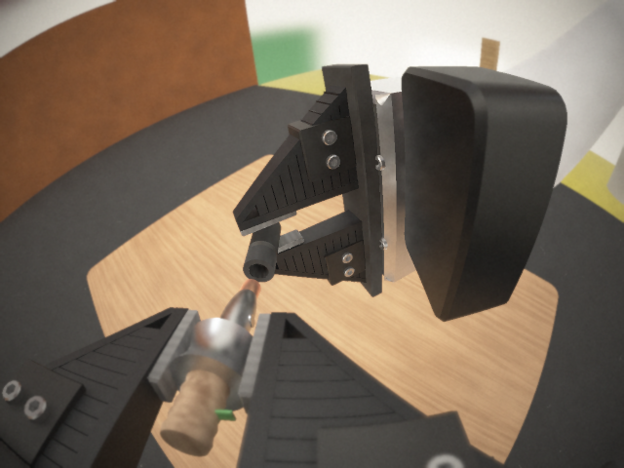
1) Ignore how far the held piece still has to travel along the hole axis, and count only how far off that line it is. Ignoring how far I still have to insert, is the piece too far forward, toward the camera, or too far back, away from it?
It's too far forward.

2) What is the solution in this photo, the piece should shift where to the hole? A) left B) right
B

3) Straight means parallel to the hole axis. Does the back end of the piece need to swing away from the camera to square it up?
Yes

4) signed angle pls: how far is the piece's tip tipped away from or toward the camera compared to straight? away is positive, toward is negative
+19°

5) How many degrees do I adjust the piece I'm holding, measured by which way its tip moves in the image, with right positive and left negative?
-6°
